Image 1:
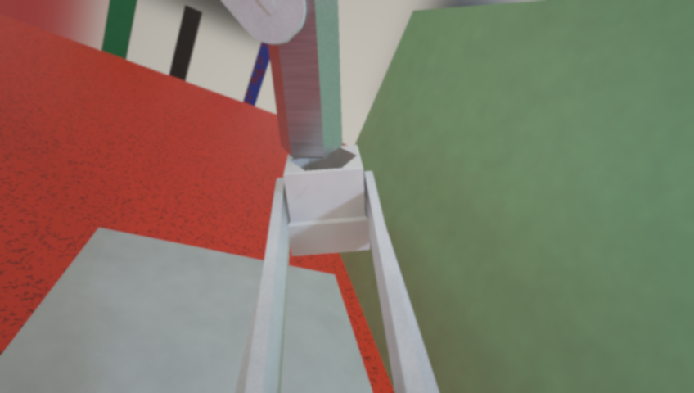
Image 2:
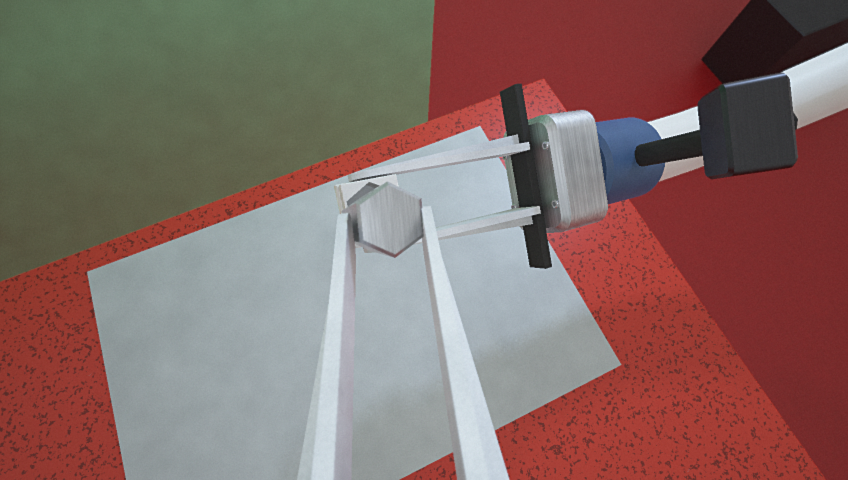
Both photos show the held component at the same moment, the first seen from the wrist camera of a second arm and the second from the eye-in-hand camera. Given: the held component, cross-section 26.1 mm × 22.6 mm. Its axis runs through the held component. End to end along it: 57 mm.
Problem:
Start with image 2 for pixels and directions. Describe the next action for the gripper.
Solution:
Tilt the held component's rear end 2° left and 2° toward the bottom of the picture, pivoting on its leading end. Twist it 6° counterclockwise, as seen from its rear end. Move the held component 4 mm right and 6 mm toward the top of the picture. Then slide it straight in.
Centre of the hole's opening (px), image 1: (323, 157)
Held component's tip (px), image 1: (311, 148)
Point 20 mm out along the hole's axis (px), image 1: (318, 109)
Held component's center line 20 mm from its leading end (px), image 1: (308, 100)
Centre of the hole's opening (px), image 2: (375, 211)
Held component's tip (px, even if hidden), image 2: (367, 222)
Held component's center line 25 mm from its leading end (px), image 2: (376, 221)
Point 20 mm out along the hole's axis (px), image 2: (380, 210)
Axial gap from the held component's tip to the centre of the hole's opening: 3 mm
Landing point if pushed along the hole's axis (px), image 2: (366, 222)
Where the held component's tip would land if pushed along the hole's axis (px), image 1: (312, 154)

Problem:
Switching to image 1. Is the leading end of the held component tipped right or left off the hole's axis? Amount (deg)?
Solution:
2° left

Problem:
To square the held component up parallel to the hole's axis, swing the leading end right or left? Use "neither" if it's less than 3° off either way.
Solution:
neither

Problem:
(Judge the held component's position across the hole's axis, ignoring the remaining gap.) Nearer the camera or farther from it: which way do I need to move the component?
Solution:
Nearer the camera.

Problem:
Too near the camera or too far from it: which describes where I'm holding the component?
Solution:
Too far from it.
